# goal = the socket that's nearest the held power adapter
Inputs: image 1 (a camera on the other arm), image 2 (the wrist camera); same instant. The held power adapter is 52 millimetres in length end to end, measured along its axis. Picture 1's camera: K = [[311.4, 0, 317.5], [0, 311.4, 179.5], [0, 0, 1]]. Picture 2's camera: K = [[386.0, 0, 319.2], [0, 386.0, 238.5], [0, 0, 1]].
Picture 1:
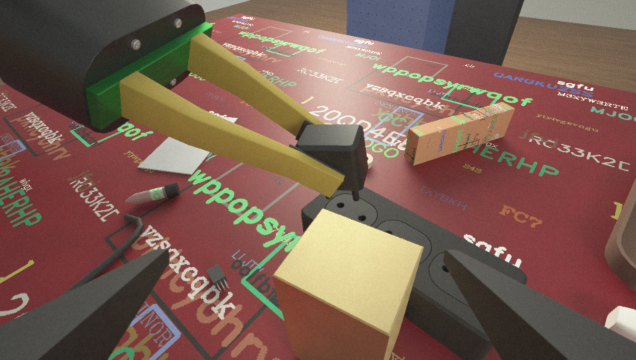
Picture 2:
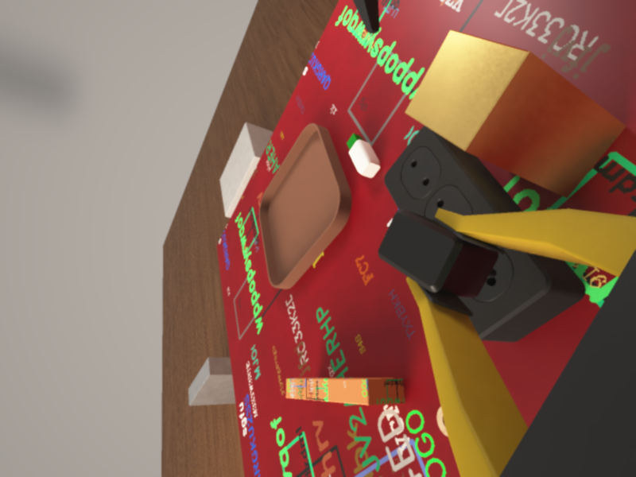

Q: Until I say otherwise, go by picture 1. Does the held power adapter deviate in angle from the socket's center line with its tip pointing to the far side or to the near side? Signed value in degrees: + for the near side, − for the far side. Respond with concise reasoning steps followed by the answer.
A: If it were straight, the held power adapter would be seen about 45° from end-on
It's seen about 44° from end-on
Its back end leans 45 - 44 = 1° to the near side, so its tip points to the far side
So: -1
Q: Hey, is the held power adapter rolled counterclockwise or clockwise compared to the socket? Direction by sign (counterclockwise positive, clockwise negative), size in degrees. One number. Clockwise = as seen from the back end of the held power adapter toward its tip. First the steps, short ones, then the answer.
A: Across its tip, its midline runs from (326, 197) to (359, 199)
Matched to the socket, that would run from (329, 192) to (356, 205)
So it's rolled about 26° counterclockwise
So: 26
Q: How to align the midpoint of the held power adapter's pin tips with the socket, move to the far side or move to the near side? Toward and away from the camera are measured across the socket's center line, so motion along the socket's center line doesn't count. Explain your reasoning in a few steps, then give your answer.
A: Picture 1: tip at (342, 198), socket at (351, 211)
Picture 2: tip at (475, 264), socket at (481, 266)
Let g be the gap along the axis, d the offset away from picture 1's camera, and s the offset to the right in picture 1
s ≈ -5.9 mm
In picture 1 it looks 8.4 mm out along the axis: 0.68 g + 0.73 d + 0.01 s = 8.4
In picture 2 it looks -0.6 mm across the axis (down is positive): 1.0 d - 0.05 s = -0.6
Solving: g = 13.4 mm, d = -0.9 mm
So: far side
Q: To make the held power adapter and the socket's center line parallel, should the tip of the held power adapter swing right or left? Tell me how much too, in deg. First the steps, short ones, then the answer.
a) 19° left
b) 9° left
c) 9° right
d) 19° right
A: Tip at (342, 198)
50 mm back along its center line: (328, 137)
If it were straight, that would be at (342, 135)
The difference has a component of 13.8 px left
At about 1.78 px/mm, that's 13.8 / 1.78 = 7.8 mm
Its back end leans asin(7.8 / 50) = 9° that way, so its tip points right
So: b
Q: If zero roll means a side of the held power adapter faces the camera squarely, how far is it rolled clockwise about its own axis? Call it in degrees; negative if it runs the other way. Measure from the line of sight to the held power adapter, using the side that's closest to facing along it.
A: 22
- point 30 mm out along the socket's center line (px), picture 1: (352, 179)
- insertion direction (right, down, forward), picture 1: [0.05, 0.75, 0.66]
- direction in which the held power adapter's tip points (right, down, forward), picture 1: [0.21, 0.72, 0.66]
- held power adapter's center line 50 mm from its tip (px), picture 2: (416, 248)
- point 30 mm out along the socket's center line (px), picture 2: (443, 258)
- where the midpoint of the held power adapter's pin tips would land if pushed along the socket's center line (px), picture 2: (491, 267)
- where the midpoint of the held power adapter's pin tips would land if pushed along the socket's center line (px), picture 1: (342, 212)
